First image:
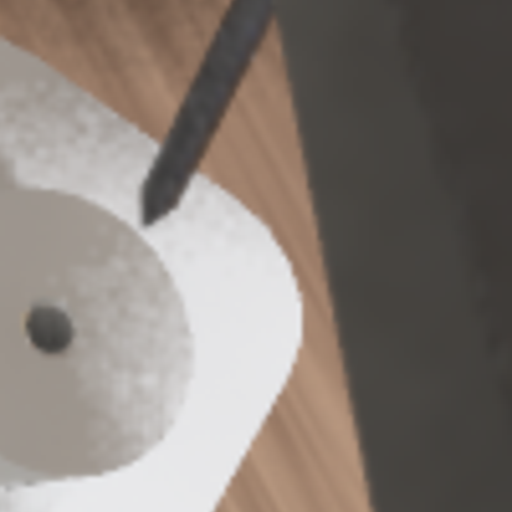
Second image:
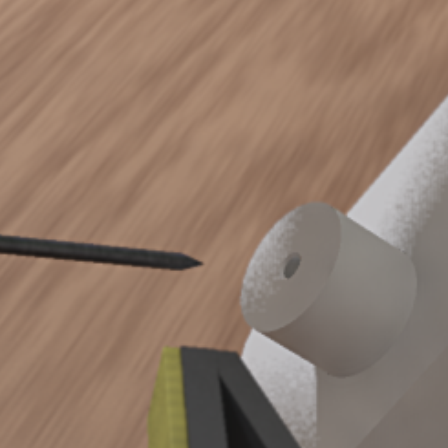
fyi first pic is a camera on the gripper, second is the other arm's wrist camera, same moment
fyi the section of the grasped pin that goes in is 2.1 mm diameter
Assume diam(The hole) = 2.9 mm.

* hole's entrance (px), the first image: (51, 327)
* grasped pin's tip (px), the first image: (144, 226)
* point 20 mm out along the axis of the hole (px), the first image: (193, 278)
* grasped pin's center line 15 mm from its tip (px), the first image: (225, 65)
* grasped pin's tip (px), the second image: (202, 263)
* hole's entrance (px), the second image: (289, 266)
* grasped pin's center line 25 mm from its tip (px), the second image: (16, 245)
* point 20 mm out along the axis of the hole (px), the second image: (158, 184)
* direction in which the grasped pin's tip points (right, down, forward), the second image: [0.87, 0.13, 0.47]
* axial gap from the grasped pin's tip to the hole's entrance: 9.5 mm
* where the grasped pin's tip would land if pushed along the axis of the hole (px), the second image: (264, 301)
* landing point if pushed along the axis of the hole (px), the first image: (82, 253)
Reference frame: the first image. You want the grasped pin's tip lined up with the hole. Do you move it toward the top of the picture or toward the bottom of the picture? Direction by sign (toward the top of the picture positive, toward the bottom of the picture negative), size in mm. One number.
-3.3
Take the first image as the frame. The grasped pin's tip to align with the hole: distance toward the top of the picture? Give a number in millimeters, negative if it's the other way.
-3.3
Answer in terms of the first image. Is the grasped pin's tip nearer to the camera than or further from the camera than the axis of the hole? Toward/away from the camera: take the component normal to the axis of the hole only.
further
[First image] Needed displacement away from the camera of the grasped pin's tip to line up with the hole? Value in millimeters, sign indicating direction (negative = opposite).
-3.9
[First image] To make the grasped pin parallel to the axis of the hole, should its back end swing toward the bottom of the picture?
yes
